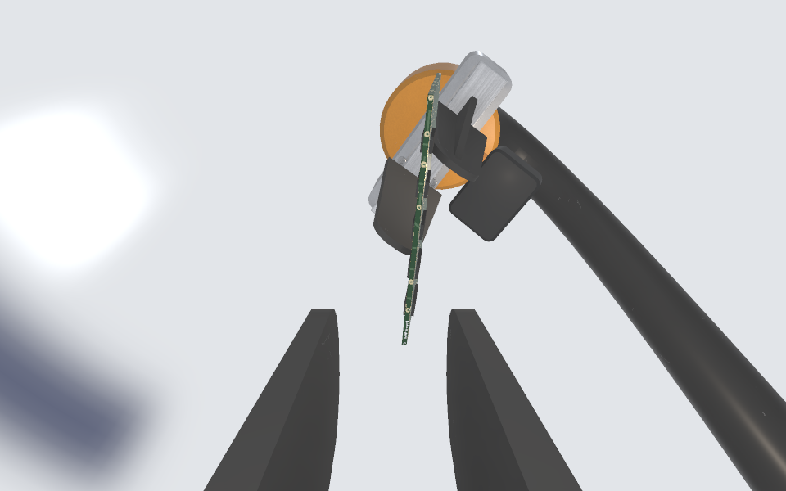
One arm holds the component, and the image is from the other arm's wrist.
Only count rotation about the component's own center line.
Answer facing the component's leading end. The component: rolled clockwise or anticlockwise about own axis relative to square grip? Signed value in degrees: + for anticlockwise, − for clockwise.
30.1

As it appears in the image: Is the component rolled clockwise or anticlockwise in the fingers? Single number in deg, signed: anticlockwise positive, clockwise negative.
30.1

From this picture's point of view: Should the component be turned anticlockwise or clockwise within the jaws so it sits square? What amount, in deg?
clockwise, 30.1°
